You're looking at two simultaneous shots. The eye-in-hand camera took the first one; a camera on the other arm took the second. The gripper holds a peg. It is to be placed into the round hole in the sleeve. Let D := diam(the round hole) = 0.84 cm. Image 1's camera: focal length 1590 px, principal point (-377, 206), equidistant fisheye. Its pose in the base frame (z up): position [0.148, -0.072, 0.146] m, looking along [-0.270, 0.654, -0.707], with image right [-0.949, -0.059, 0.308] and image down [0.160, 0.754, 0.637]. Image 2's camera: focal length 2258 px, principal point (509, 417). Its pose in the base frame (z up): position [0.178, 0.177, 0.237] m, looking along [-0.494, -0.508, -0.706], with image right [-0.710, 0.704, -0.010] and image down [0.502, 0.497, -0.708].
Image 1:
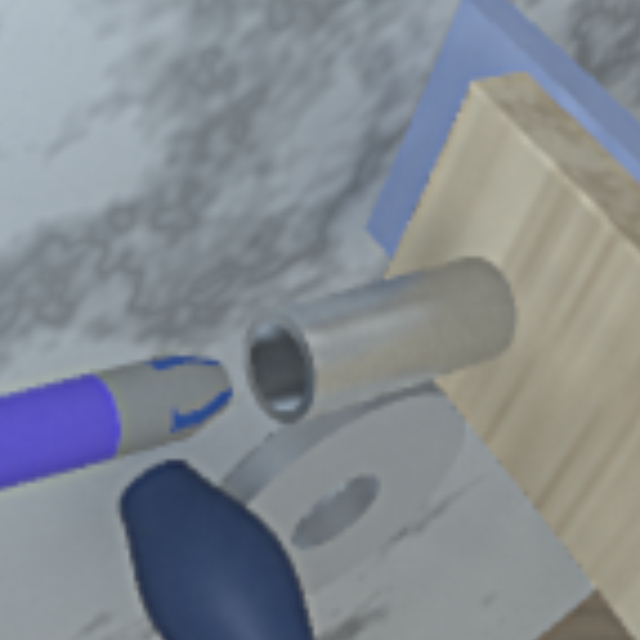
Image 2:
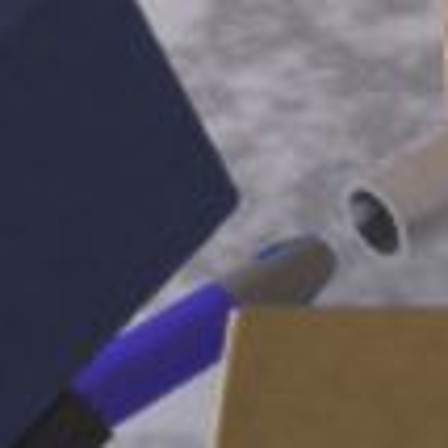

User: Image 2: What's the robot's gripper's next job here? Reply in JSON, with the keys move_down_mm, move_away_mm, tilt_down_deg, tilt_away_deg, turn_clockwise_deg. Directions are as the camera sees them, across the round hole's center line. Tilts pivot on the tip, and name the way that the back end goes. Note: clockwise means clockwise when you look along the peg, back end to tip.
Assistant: {"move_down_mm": 0.1, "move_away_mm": 0.0, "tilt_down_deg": 0, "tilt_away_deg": 0, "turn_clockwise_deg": 0}
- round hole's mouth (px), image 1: (278, 367)
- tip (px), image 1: (216, 385)
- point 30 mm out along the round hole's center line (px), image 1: (11, 439)
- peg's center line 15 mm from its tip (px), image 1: (82, 421)
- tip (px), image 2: (322, 254)
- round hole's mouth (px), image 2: (374, 223)
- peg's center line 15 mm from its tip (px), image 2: (216, 320)
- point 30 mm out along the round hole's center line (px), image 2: (162, 354)
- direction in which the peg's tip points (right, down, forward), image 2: [0.71, -0.50, 0.49]
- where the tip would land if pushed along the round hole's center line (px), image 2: (374, 222)
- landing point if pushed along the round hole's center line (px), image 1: (278, 367)
